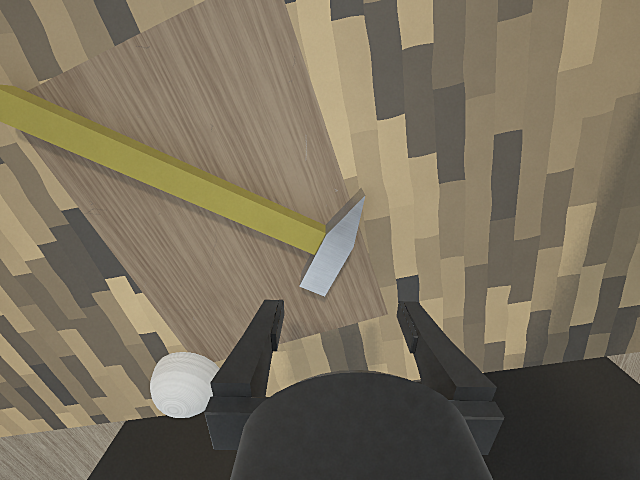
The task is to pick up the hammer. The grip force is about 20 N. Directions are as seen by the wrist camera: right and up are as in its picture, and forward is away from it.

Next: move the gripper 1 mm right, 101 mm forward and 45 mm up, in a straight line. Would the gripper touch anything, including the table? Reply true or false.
true

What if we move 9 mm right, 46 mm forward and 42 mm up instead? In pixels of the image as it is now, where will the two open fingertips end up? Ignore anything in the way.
(306, 229) and (391, 230)

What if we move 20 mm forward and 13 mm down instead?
(288, 320) and (387, 321)

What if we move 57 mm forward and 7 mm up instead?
(294, 277) and (375, 278)

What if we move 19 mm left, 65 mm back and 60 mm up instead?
(187, 150) and (395, 152)

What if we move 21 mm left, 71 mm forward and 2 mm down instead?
(269, 286) and (344, 287)

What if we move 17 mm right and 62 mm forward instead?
(317, 286) and (395, 287)

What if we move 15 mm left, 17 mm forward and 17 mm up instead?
(262, 271) and (363, 272)

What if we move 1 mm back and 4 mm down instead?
(283, 314) and (397, 316)
